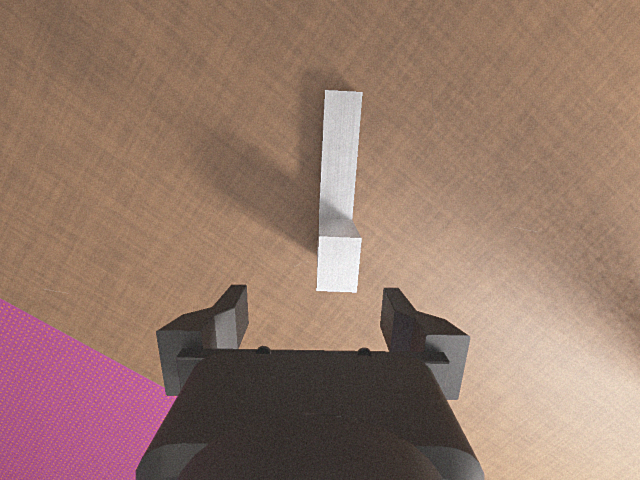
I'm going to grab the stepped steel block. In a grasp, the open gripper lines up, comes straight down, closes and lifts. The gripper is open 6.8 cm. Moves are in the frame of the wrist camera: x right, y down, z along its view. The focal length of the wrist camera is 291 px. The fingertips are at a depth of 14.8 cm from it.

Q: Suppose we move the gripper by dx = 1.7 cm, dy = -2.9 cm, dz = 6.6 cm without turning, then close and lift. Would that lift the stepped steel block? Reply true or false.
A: true
